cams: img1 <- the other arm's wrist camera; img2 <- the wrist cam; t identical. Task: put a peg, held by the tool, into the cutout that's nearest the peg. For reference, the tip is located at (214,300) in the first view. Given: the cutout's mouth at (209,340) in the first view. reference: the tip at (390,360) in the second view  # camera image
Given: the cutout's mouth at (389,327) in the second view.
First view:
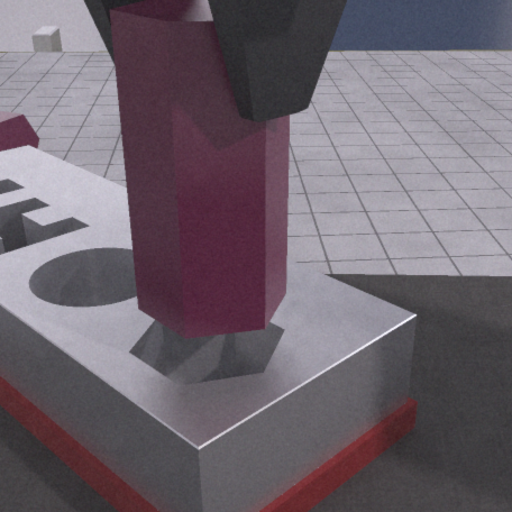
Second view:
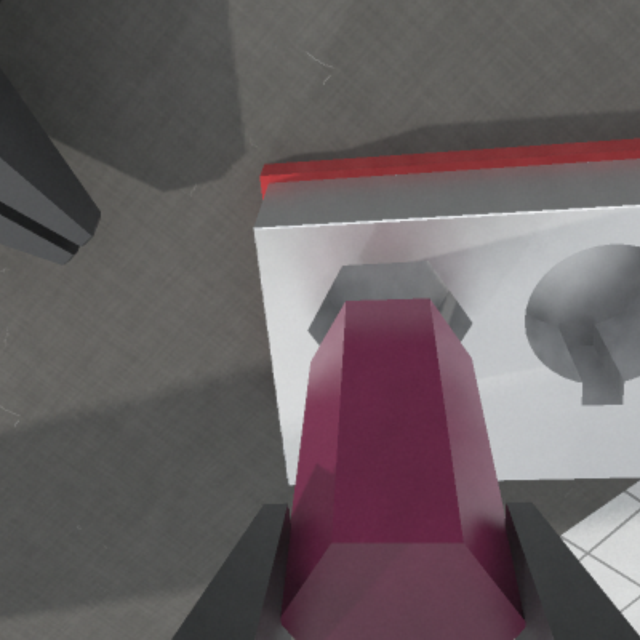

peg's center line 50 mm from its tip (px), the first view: (206,87)
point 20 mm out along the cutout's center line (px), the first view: (204,267)
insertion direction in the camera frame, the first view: [-0.02, 0.87, 0.49]
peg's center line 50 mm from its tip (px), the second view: (397,539)
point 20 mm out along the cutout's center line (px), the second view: (391,377)
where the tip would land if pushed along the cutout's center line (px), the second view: (389,334)
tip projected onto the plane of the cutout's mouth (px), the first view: (216,337)
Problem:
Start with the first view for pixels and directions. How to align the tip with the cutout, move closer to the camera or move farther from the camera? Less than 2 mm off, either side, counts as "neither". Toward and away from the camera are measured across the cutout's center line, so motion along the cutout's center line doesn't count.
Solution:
neither
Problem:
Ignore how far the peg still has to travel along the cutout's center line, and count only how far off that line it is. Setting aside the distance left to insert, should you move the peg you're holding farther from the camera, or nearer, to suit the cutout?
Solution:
Nearer
